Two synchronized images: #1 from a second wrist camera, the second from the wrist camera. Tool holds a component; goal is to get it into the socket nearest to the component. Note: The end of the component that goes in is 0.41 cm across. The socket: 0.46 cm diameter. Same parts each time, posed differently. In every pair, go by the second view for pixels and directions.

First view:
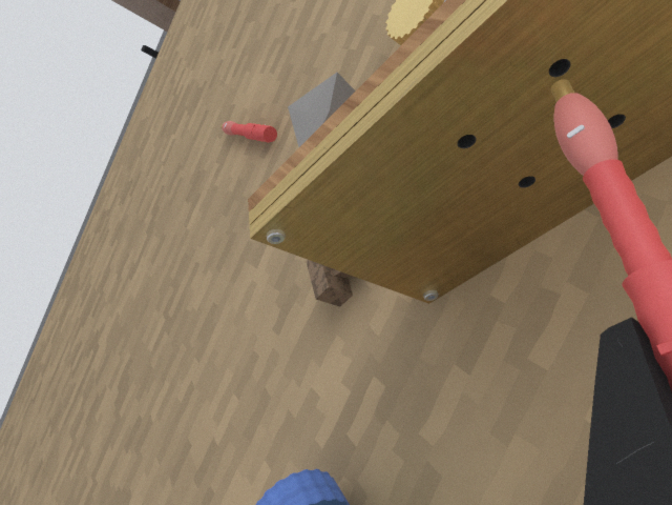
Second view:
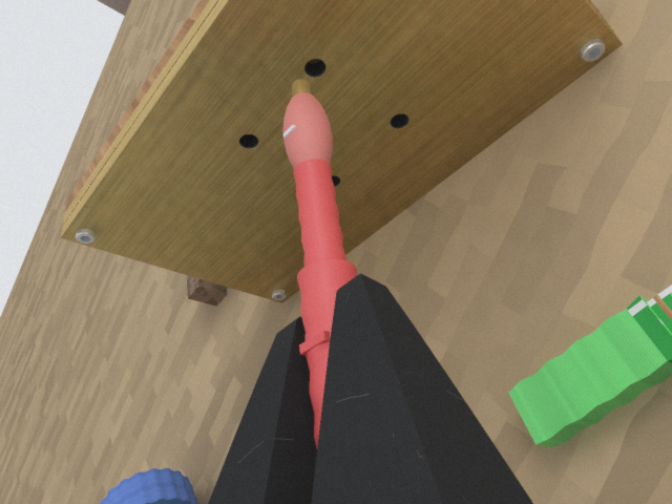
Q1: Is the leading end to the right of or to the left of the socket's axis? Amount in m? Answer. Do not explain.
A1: left, 0.0039 m
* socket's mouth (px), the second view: [315, 68]
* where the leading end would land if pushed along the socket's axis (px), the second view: [296, 60]

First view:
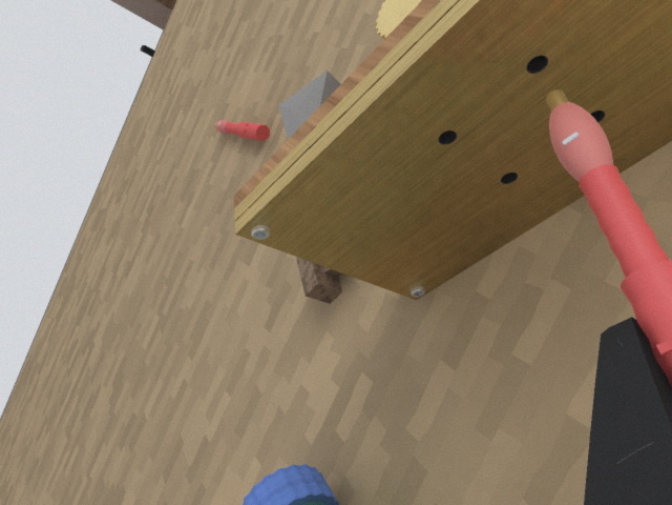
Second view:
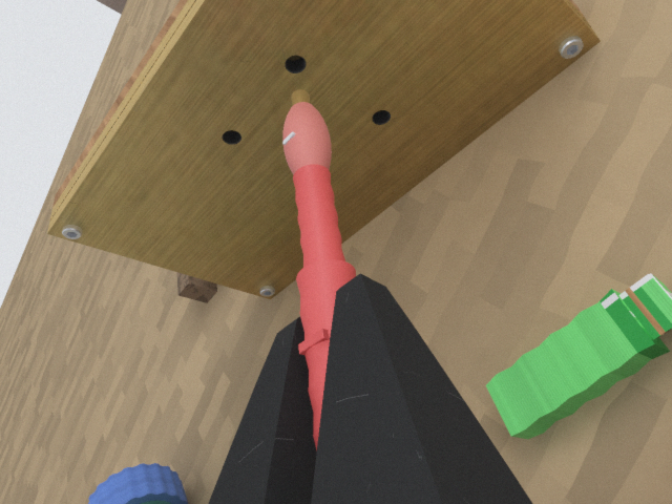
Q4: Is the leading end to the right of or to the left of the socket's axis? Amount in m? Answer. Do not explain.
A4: 0.0000 m
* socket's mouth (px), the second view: [295, 64]
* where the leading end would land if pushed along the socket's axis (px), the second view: [295, 64]

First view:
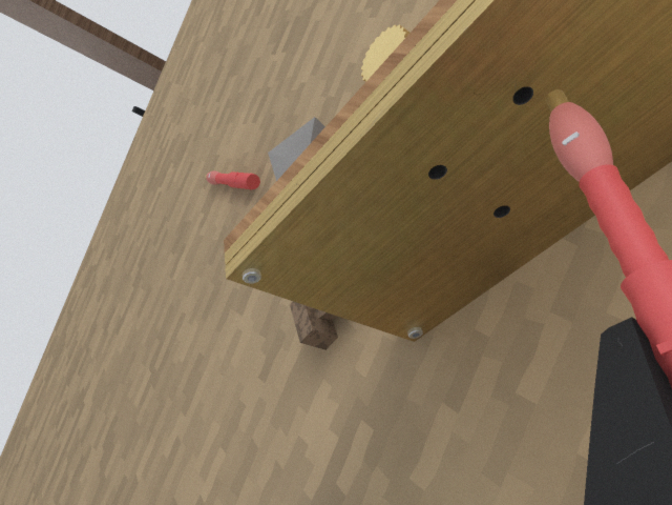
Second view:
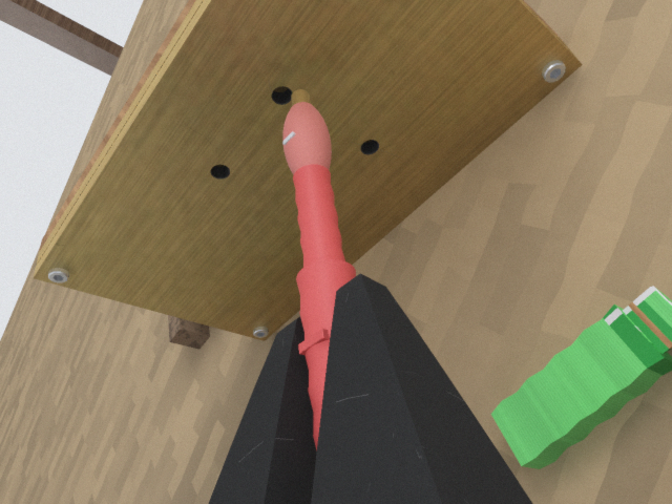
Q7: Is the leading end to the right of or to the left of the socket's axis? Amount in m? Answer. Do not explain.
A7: right, 0.0041 m
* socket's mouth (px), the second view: [282, 95]
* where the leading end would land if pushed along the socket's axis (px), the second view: [296, 79]
